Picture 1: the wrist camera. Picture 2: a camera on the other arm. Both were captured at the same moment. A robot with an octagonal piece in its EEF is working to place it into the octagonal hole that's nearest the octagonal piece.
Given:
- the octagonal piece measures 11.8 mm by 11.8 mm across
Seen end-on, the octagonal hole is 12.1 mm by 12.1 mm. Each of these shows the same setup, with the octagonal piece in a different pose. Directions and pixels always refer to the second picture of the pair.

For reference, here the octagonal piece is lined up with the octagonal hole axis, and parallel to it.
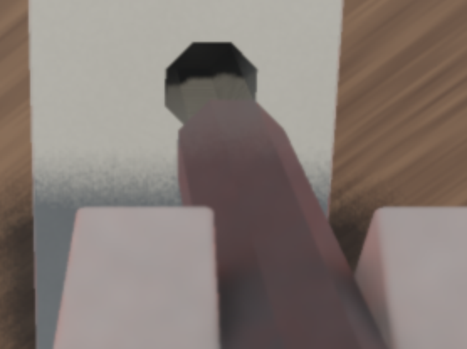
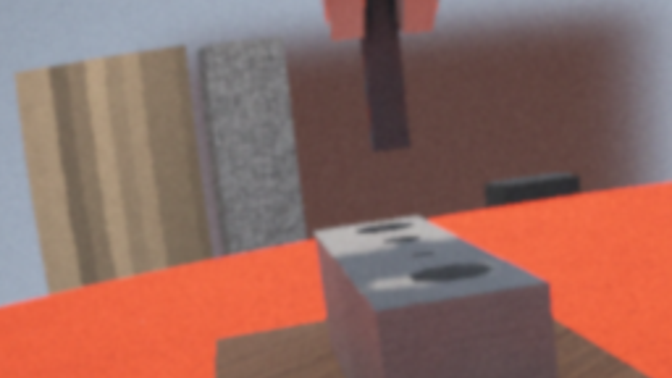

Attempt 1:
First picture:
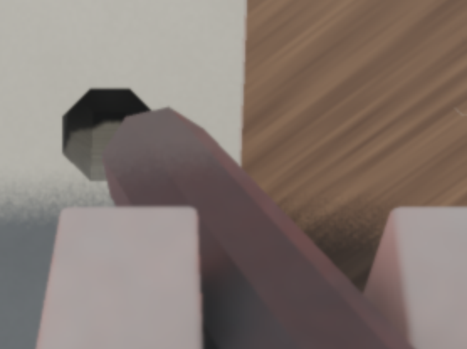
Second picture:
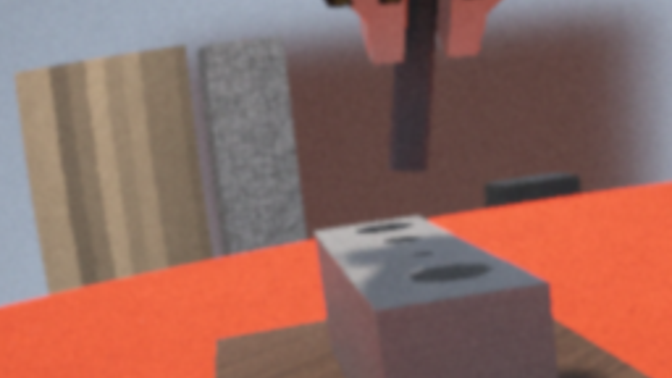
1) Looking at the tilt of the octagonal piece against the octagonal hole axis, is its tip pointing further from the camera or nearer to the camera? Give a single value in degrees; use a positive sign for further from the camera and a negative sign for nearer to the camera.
-2.0
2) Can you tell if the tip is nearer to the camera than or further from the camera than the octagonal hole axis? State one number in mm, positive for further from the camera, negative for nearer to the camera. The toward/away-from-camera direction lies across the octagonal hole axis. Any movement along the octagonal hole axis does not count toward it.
3.5
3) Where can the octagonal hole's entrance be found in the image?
[401, 239]

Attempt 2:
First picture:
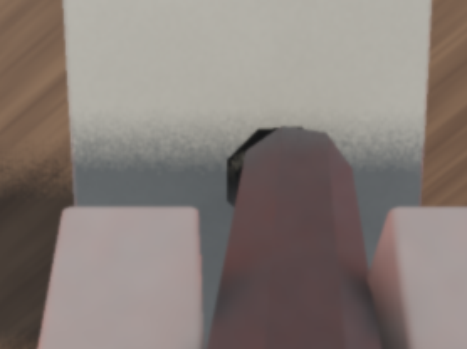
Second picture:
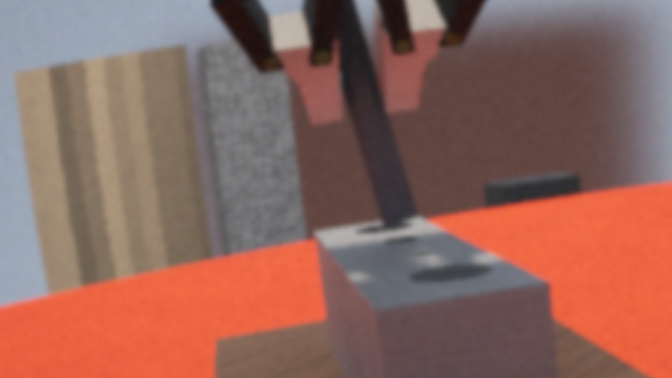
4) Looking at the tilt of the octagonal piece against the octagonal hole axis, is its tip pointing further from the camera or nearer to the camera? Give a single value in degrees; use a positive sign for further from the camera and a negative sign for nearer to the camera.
-3.1
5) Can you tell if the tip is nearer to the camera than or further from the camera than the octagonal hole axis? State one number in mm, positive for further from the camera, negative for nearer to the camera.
1.6
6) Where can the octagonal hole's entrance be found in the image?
[401, 239]

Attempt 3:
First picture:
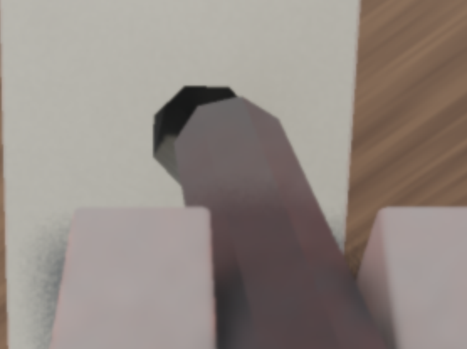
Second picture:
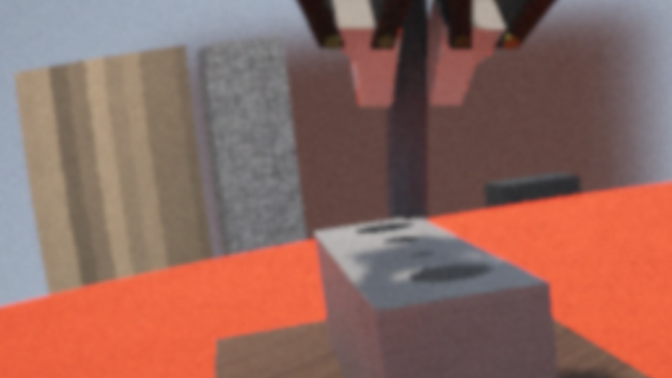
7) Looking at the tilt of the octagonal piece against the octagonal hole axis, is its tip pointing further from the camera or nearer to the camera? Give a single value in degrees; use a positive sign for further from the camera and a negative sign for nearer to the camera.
1.8
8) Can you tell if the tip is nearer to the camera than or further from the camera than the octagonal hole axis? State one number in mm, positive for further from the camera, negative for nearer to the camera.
0.6
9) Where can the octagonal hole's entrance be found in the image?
[401, 239]

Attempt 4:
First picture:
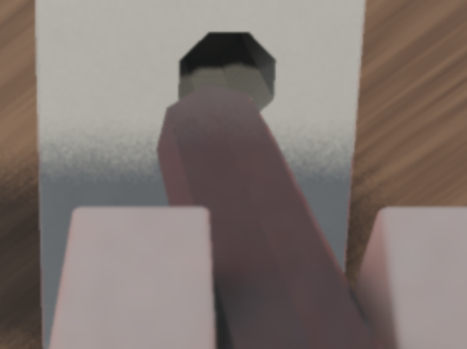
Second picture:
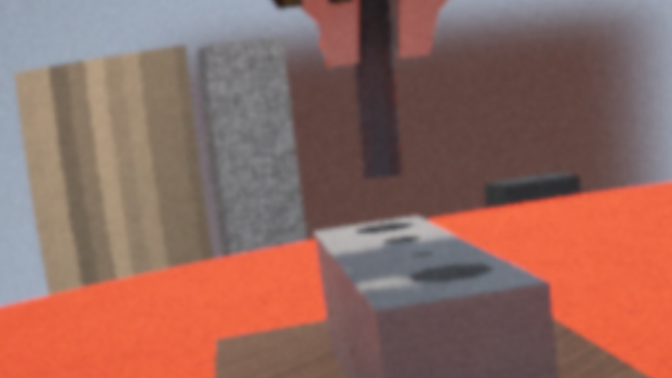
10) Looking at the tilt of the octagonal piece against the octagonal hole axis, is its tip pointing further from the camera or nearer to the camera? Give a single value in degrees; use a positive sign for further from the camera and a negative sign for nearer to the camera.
0.9
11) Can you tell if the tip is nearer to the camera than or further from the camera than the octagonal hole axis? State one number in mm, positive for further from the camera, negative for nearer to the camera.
-1.8
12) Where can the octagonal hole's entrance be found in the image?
[401, 239]

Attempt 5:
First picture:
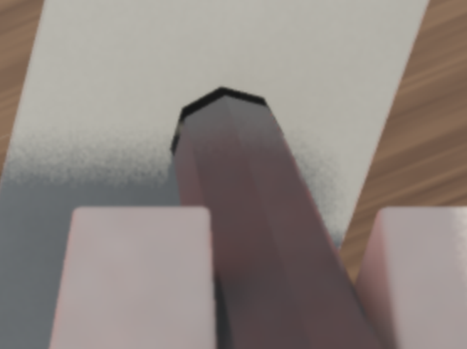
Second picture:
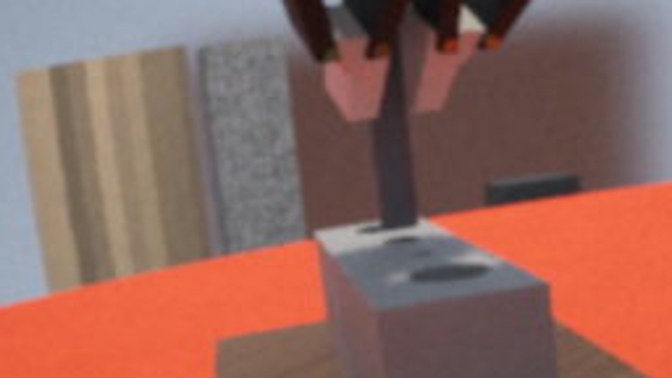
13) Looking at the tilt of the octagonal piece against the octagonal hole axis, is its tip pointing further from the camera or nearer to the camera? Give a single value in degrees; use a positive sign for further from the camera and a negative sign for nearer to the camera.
0.0
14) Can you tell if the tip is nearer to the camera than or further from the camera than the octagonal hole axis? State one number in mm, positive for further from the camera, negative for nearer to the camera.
0.1
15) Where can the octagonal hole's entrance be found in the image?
[401, 239]
